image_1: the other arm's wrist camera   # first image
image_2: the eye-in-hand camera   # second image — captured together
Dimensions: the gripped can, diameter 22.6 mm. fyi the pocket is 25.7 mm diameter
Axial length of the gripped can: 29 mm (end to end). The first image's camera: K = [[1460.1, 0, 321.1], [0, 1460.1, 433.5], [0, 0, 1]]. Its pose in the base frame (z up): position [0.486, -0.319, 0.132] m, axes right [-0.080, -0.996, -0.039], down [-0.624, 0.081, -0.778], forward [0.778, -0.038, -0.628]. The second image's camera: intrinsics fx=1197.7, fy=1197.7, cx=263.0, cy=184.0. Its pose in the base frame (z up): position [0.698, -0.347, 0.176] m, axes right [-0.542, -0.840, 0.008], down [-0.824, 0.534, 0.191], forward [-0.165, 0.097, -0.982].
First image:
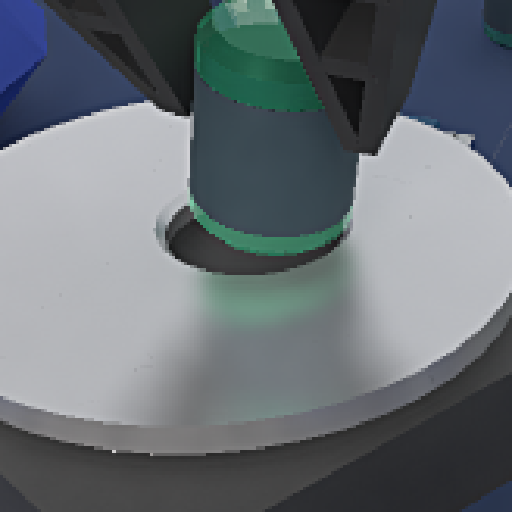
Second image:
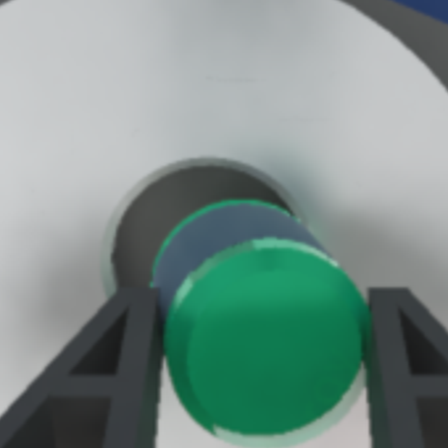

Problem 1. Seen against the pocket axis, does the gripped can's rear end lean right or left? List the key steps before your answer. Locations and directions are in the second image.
Leading end at (237, 282)
20 mm back along its center line: (261, 329)
If it were straight, that would be at (234, 331)
The difference has a component of 26.7 px right
At about 8.9 px/mm, that's 26.7 / 8.9 = 3.0 mm
Its rear end leans asin(3.0 / 20) = 9° that way, so its leading end points left
Answer: right

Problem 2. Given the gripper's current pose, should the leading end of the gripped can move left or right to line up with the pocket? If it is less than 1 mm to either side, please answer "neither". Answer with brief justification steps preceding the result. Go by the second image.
Leading end at (237, 282), pocket at (208, 263)
Gap along the axis ≈ 2.8 mm
Pushed straight in, it lands at (237, 277)
Its miss has a component of 30.3 px right
Scale that way ≈ 7.65 px/mm
Offset = 30.3 / 7.65 = 4.0 mm
Answer: left

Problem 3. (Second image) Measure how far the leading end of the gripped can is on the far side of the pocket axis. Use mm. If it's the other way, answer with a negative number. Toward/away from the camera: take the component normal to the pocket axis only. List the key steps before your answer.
The second image: leading end at (237, 282), pocket at (208, 263)
The first image: leading end at (269, 215), pocket at (254, 221)
Let g be the gap along the axis, d the offset away from the second image's camera, and s the offset to the right in the second image
s ≈ 4.0 mm
In the second image it looks 1.9 mm out along the axis: 0.26 g + 0.96 d - 0.05 s = 1.9
In the first image it looks 0.6 mm out along the axis: 0.86 g - 0.4 d - 0.31 s = 0.6
Solving: g = 2.8 mm, d = 1.4 mm
Answer: 1.4

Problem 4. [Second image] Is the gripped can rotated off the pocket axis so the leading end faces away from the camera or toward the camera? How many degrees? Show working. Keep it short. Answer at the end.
Leading end at (237, 282)
20 mm back along its center line: (261, 329)
If it were straight, that would be at (234, 331)
The difference has a component of 3.2 px toward the camera
At about 8.53 px/mm, that's 3.2 / 8.53 = 0.4 mm
Its rear end leans asin(0.4 / 20) = 1° that way, so its leading end points away from the camera
Answer: 1 deg away

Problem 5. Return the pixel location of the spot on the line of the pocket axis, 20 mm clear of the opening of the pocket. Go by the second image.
(201, 308)

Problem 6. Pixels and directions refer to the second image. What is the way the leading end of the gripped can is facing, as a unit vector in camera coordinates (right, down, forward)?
[-0.16, -0.19, 0.97]

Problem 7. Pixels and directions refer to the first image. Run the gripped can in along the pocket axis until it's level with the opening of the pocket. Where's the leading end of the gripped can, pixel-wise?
(270, 233)

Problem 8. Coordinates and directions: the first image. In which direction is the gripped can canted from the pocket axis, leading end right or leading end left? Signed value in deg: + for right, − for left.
-7

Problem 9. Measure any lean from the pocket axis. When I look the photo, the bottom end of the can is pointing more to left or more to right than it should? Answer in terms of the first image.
left

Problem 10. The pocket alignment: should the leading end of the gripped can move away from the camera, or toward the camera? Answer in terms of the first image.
away
